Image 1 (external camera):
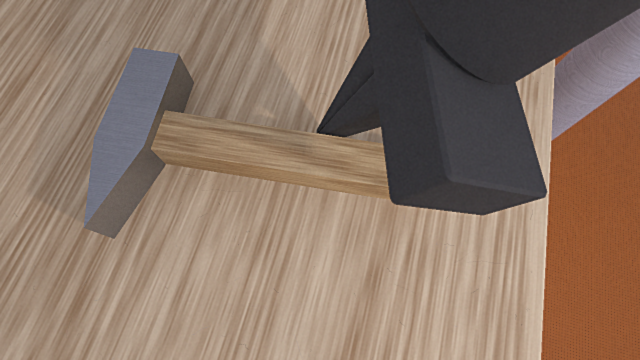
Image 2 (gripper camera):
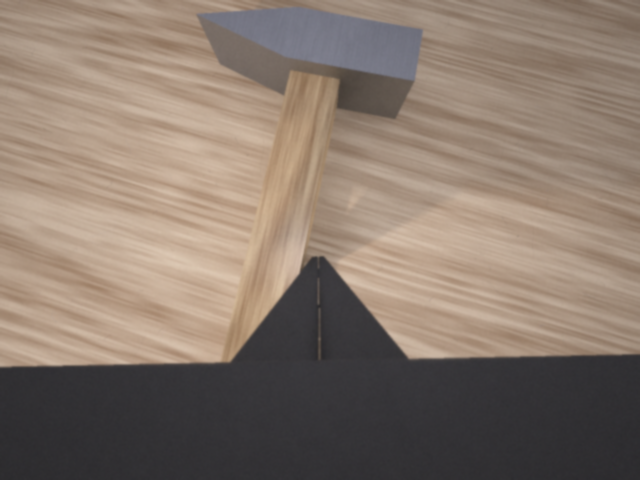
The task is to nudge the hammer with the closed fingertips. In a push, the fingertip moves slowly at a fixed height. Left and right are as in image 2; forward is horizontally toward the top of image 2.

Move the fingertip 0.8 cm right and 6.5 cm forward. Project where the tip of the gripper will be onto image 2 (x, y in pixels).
(331, 155)

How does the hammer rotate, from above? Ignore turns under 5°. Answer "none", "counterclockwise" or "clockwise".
none

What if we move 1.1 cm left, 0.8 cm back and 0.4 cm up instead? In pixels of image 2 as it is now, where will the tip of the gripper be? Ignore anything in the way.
(299, 278)

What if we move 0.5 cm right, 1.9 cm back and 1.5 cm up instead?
(327, 302)
